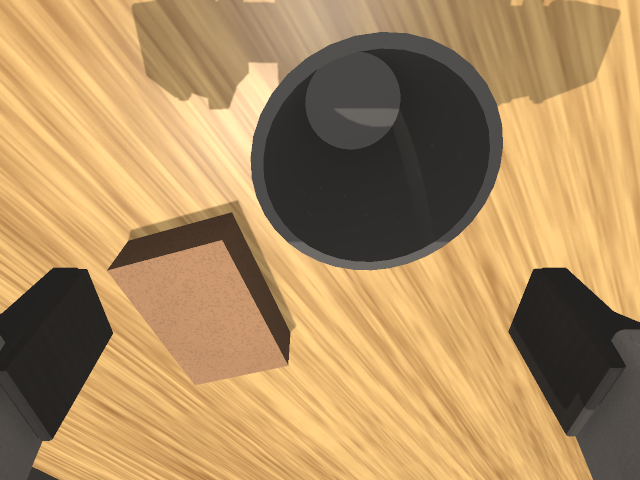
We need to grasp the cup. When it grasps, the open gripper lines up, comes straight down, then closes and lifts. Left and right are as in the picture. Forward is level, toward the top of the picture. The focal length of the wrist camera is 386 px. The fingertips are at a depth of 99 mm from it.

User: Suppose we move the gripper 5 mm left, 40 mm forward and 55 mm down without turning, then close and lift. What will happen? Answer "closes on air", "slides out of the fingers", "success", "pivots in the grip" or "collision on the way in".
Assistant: collision on the way in

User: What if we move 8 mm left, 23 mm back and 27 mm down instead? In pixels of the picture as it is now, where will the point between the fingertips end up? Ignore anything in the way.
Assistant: [291, 298]

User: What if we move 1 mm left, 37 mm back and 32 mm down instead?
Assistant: [310, 315]

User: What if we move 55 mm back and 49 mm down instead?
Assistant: [314, 317]

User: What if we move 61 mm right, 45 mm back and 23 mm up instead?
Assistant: [536, 478]

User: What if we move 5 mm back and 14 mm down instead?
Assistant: [312, 282]

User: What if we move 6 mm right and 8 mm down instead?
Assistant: [333, 281]
